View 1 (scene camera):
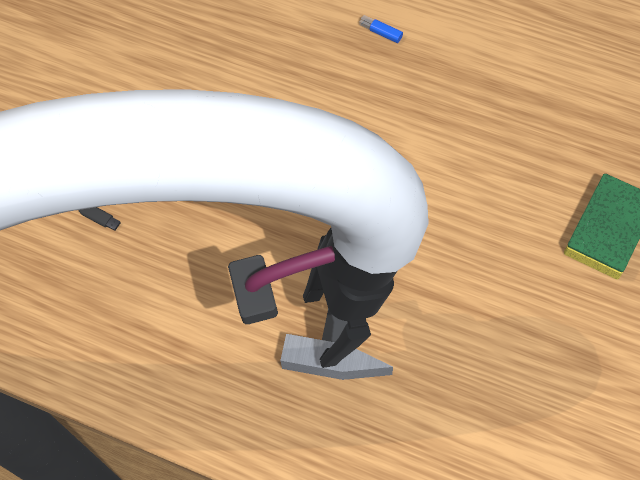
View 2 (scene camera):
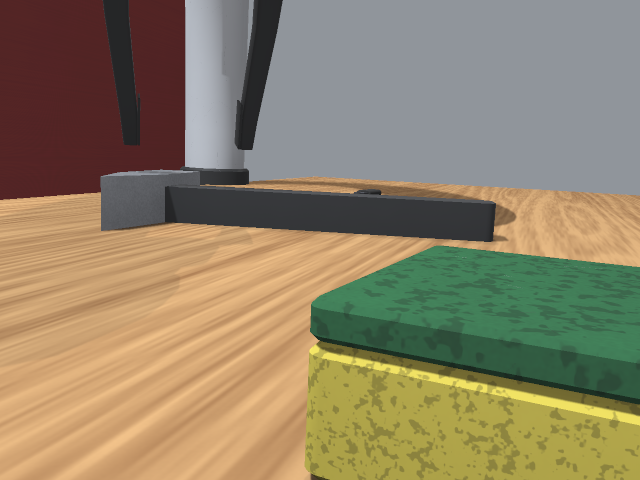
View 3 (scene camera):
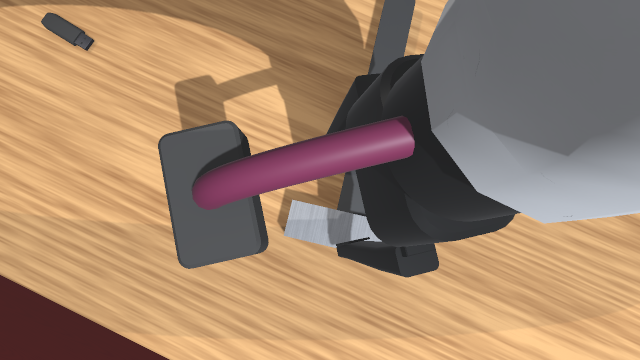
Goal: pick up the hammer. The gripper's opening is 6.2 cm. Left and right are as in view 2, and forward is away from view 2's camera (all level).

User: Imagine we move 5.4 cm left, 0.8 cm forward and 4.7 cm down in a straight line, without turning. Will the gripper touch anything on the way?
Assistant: Yes.
